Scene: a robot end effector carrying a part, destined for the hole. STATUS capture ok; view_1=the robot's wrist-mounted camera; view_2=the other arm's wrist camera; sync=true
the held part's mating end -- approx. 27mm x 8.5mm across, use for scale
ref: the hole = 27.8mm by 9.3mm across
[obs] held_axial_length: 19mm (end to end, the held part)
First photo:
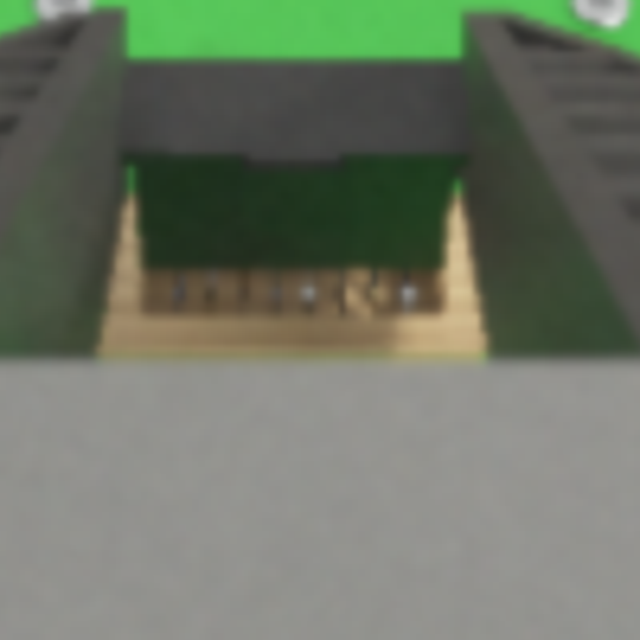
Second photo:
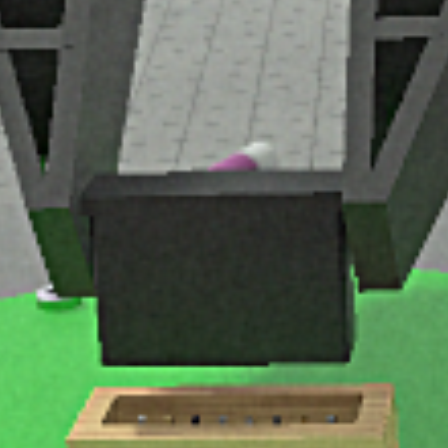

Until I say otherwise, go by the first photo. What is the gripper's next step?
It's lined up and straight, so push it straight in.
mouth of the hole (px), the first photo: (293, 268)
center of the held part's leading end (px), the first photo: (293, 230)
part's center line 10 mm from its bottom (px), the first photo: (293, 166)
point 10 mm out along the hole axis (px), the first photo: (293, 207)
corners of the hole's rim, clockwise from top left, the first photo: (143, 222), (442, 222), (448, 317), (136, 316)
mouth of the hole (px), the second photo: (233, 409)
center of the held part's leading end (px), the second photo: (229, 353)
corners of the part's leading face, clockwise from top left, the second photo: (114, 341), (357, 338), (349, 365), (99, 368)
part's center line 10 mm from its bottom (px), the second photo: (223, 264)
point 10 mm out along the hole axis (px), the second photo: (227, 320)
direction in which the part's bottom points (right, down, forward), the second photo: [0.06, 0.98, 0.17]
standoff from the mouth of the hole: 6.4 mm
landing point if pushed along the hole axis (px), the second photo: (233, 409)
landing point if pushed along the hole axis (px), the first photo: (293, 268)

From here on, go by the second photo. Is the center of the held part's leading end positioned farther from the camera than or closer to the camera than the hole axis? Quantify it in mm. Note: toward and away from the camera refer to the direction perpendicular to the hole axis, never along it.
0.0 mm
